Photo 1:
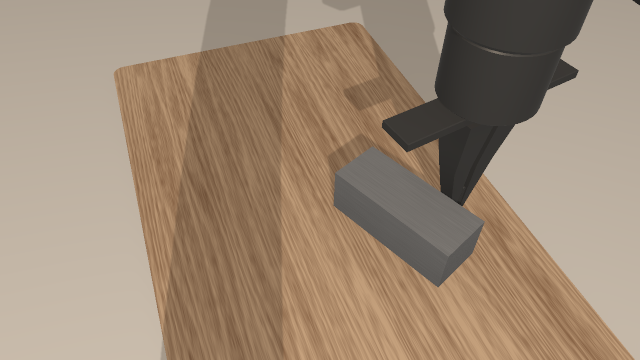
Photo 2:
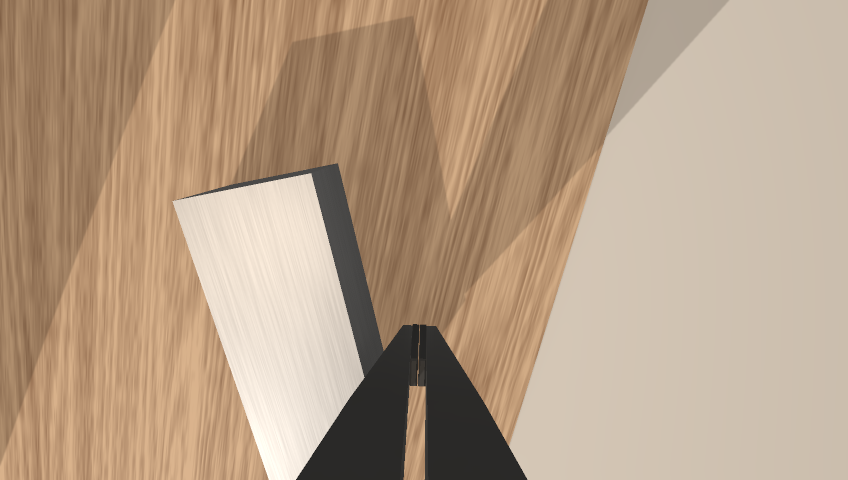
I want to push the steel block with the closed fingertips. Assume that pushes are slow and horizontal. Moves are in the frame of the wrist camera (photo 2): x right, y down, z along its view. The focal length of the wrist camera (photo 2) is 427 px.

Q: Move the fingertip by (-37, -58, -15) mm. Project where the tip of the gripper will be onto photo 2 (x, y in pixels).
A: (302, 164)

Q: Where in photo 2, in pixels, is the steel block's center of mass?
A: (305, 320)

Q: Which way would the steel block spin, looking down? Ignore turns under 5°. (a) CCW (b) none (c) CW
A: a
